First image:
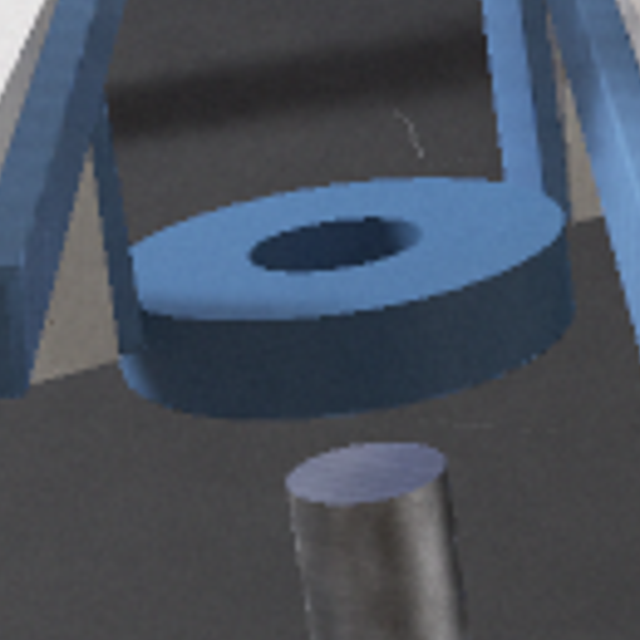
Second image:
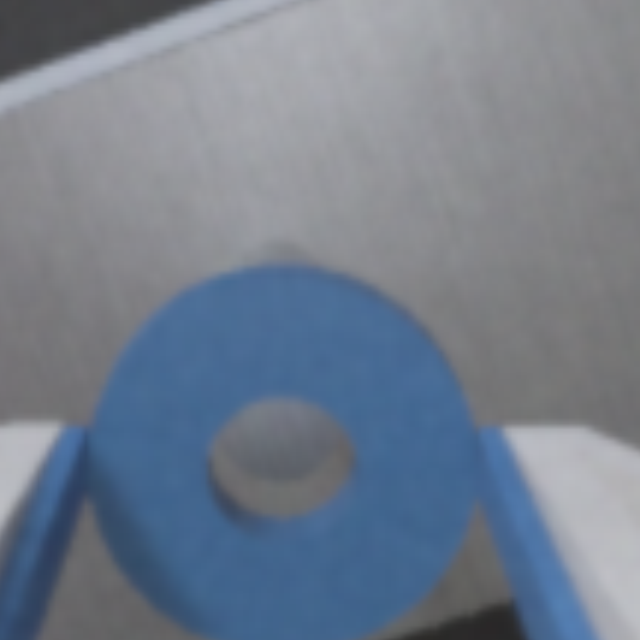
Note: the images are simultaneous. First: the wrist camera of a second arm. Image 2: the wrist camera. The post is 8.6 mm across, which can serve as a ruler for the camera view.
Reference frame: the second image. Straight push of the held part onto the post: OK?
Yes. It's lined up and straight, so push it straight on.
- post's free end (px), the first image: [366, 472]
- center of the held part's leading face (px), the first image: [348, 339]
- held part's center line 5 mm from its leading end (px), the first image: [335, 248]
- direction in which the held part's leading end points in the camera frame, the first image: [0.14, 0.97, 0.18]
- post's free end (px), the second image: [279, 421]
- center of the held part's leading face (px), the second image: [282, 448]
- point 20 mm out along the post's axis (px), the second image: [279, 510]
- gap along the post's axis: 7.4 mm
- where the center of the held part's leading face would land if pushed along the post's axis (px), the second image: [281, 419]
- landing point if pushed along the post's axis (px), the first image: [367, 470]
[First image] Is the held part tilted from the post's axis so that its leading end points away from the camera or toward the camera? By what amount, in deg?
0°
